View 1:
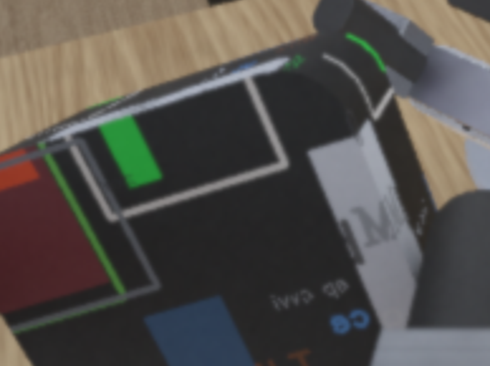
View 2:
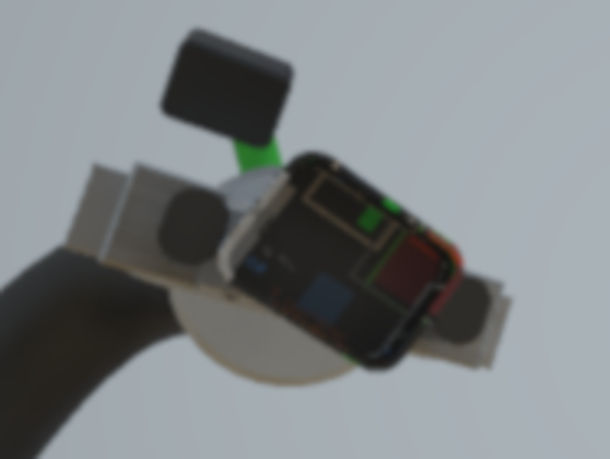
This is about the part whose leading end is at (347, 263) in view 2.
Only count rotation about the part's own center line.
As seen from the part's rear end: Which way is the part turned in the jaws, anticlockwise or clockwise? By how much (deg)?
anticlockwise, 17.3 degrees
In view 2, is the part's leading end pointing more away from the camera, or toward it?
toward
